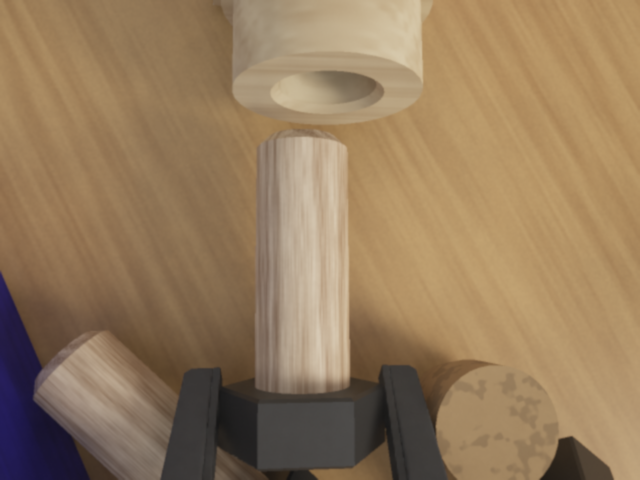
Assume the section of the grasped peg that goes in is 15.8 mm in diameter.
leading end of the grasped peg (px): (301, 139)
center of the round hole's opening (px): (327, 94)
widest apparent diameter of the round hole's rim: 98 px
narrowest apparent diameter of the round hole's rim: 37 px
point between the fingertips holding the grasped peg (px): (301, 371)
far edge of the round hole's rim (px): (326, 111)
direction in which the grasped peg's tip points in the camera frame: [-0.01, -0.99, 0.10]
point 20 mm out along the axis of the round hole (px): (328, 213)
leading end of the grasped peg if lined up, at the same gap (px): (327, 130)
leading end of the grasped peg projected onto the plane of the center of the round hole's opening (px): (301, 105)
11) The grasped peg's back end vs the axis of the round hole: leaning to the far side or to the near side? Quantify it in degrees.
0 degrees
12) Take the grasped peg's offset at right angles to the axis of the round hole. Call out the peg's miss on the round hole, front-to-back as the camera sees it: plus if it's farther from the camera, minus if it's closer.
+5.0 mm
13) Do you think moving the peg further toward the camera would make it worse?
No
